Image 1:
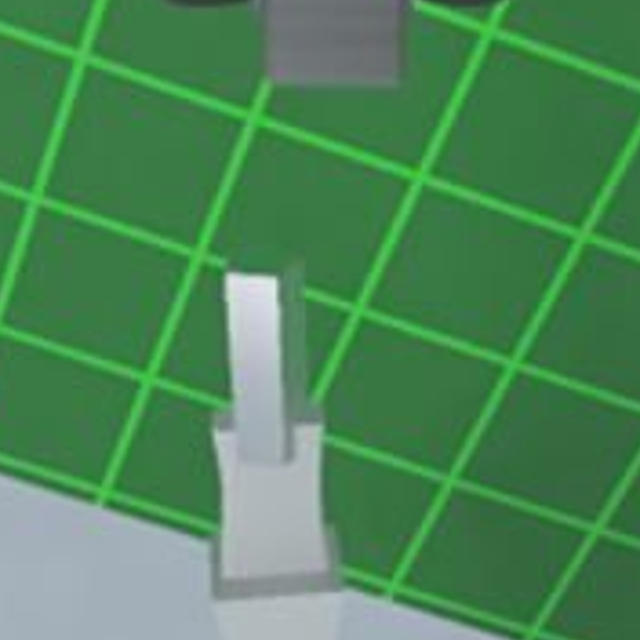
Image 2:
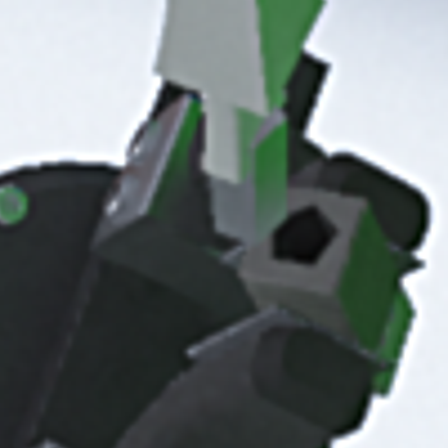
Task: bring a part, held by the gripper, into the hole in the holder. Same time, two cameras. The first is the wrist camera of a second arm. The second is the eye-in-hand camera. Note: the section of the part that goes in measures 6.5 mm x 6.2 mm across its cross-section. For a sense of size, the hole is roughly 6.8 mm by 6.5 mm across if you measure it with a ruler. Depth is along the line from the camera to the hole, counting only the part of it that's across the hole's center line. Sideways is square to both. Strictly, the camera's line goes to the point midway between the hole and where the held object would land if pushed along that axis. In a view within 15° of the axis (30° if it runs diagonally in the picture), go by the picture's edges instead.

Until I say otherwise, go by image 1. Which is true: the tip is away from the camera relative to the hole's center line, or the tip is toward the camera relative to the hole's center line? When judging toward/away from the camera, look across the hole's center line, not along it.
away
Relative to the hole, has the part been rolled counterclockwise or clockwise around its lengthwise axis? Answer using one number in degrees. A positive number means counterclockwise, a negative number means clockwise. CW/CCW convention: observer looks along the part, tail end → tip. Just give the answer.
-5
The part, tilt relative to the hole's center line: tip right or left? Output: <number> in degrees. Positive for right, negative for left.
-2
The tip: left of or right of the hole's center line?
left
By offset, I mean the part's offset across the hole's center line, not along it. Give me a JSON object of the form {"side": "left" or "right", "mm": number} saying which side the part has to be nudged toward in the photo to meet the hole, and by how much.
{"side": "right", "mm": 6.0}
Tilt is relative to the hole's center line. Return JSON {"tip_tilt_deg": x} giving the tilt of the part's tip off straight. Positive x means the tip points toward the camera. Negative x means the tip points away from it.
{"tip_tilt_deg": 14}
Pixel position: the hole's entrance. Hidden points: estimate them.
(334, 78)
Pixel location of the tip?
(260, 261)
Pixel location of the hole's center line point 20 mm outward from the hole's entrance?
(334, 325)
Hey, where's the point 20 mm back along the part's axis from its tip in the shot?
(270, 470)
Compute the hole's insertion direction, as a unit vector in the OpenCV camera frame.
[0.00, -0.98, -0.20]
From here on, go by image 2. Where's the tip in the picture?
(249, 214)
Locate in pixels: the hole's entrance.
(302, 235)
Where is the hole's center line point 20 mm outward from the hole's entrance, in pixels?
(246, 125)
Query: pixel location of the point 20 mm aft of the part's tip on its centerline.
(243, 99)
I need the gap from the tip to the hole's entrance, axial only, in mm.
14.9
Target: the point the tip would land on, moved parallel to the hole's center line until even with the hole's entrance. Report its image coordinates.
(291, 292)
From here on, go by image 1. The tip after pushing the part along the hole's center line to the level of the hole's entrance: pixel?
(258, 77)
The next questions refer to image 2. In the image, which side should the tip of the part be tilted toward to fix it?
Right
